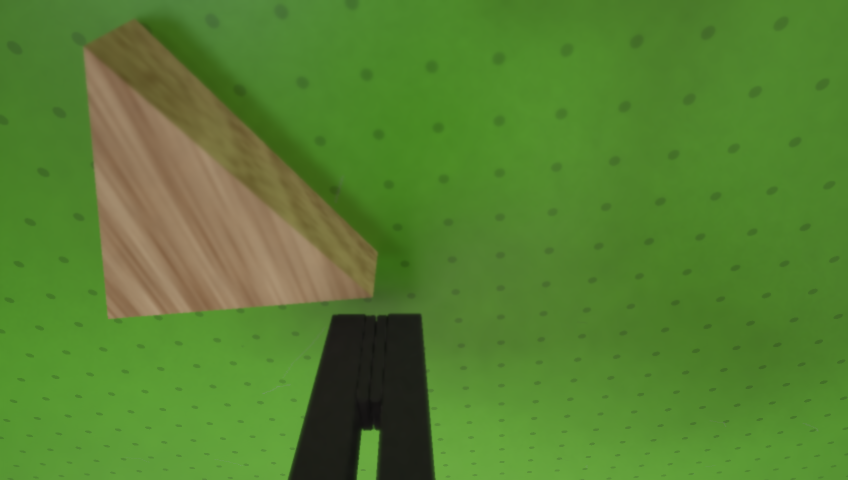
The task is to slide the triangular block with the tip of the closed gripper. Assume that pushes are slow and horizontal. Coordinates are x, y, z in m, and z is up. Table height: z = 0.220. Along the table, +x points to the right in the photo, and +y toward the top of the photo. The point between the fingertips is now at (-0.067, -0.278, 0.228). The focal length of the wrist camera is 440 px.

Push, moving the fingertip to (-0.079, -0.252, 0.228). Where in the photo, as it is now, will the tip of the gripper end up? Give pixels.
(305, 238)

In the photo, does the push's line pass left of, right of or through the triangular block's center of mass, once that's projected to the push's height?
Right of it

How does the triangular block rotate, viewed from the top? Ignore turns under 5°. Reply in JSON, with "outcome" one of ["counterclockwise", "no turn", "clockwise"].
{"outcome": "counterclockwise"}
